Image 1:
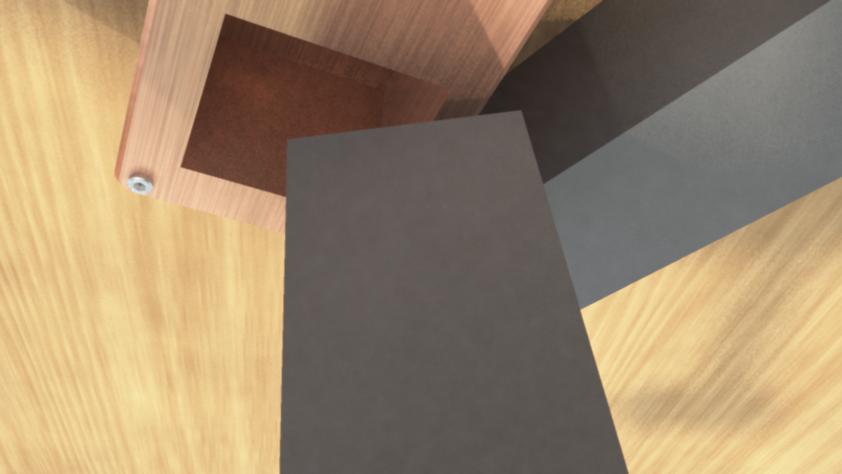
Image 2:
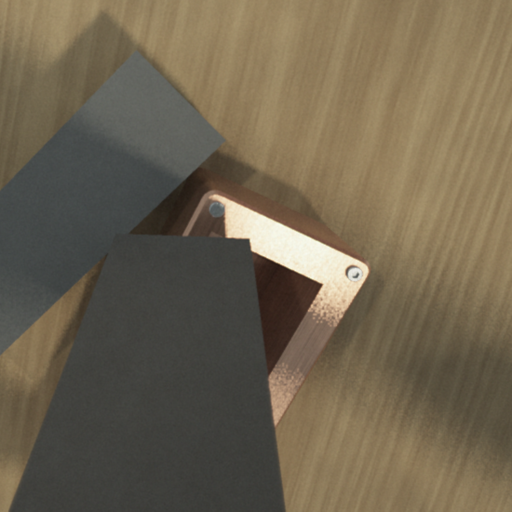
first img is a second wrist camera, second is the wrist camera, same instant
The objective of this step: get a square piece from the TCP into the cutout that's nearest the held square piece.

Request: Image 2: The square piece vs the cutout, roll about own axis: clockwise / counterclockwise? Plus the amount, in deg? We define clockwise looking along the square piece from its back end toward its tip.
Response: Counterclockwise, 27 degrees

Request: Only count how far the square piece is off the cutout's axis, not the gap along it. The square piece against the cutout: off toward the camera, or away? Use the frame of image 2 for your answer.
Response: toward the camera

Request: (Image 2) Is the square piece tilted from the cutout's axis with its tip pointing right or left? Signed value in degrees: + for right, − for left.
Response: 9

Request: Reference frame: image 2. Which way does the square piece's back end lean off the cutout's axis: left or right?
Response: Left

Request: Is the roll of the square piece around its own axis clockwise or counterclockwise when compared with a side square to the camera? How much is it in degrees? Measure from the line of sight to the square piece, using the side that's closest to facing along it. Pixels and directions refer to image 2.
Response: Counterclockwise, 6 degrees

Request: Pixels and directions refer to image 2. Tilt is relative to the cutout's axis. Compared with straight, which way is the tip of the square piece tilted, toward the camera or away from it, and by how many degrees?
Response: Toward the camera, 4°

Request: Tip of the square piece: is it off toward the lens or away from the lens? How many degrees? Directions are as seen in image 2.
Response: Toward the lens, 4°
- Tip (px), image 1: [414, 210]
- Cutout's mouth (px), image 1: [308, 130]
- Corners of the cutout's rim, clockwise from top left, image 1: [225, 13], [451, 89], [373, 221], [180, 167]
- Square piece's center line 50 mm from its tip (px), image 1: [445, 444]
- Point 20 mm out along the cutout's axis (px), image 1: [295, 213]
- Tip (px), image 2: [181, 294]
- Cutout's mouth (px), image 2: [238, 310]
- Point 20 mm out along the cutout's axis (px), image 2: [250, 337]
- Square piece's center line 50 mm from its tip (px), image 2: [170, 401]
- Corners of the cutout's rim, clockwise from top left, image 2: [211, 231], [323, 284], [263, 385], [156, 335]
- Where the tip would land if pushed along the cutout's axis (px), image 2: [178, 281]
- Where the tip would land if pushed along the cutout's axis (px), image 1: [416, 165]
